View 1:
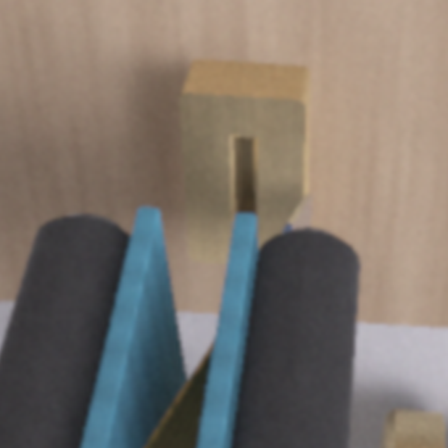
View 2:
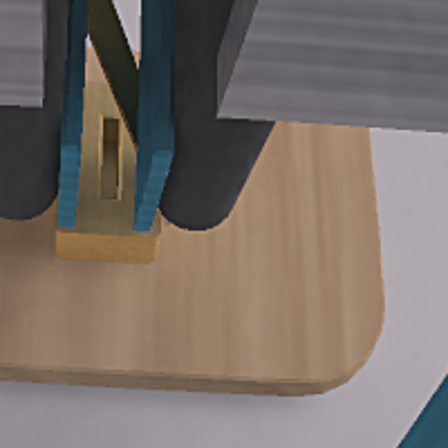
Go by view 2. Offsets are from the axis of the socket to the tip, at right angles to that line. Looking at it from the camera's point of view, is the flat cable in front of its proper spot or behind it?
front
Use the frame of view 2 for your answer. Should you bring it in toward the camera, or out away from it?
Out away from it
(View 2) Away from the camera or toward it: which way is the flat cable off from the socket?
toward
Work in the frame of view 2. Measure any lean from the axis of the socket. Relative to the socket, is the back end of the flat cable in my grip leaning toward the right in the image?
No
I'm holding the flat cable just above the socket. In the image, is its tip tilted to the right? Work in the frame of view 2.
Yes
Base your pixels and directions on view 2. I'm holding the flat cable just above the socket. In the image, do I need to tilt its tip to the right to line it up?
No
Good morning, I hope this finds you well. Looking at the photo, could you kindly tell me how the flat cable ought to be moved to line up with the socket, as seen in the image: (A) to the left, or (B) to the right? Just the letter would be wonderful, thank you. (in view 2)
A
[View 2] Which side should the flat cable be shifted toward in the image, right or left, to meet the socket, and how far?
Left, 5.6 mm
